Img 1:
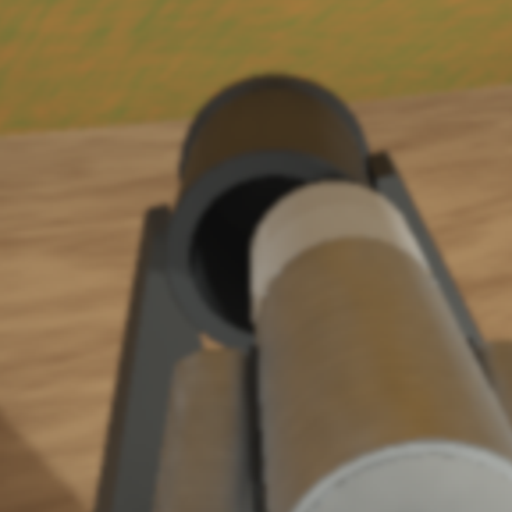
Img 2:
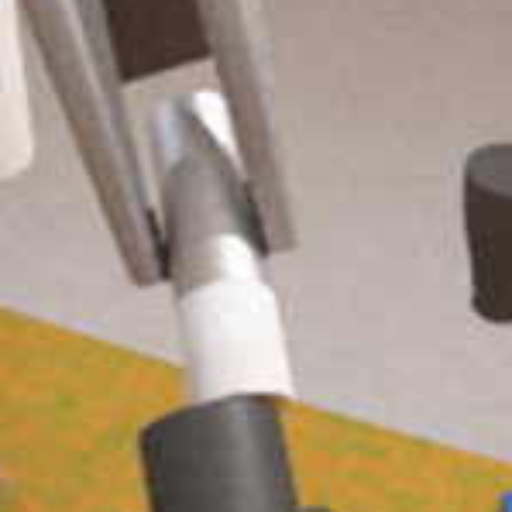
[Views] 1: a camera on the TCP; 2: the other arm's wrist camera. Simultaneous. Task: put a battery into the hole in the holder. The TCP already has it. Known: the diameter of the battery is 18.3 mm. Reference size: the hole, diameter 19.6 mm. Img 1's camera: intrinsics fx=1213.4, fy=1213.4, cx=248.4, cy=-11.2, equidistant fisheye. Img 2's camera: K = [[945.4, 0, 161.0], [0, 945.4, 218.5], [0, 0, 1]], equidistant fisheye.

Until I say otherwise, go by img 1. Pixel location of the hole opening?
x=274, y=257

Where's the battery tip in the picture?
x=332, y=259

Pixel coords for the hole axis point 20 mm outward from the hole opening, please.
x=274, y=319

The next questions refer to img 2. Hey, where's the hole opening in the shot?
x=208, y=426

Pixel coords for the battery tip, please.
x=242, y=411

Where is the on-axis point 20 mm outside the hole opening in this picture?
x=188, y=326

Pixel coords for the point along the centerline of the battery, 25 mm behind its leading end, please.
x=221, y=287

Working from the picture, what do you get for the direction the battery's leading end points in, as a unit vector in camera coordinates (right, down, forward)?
[0.12, 0.84, -0.53]

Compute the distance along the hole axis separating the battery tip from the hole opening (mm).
1

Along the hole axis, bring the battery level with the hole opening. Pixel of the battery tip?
x=243, y=417

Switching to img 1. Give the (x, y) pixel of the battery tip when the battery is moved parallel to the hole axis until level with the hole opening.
x=332, y=257

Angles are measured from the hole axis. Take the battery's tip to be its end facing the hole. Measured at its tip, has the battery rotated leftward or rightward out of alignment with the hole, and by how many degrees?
Leftward, 2.3°

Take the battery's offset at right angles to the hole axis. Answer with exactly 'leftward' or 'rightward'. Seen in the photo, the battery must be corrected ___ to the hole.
leftward

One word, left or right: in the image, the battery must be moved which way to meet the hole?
left
